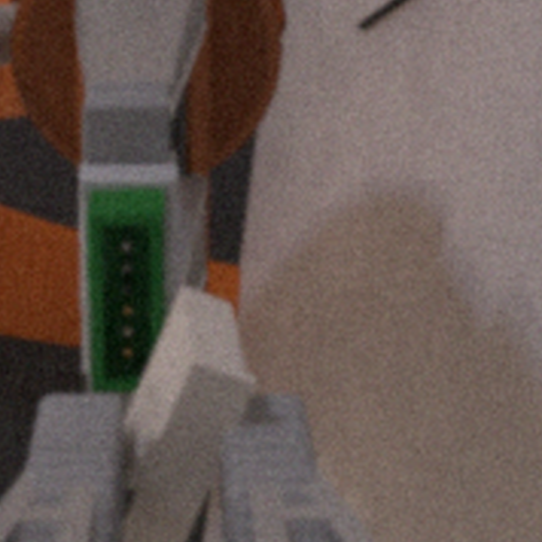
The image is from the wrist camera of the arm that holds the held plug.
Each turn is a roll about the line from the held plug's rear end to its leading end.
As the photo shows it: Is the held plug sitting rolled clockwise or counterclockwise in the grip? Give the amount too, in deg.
Clockwise, 22°
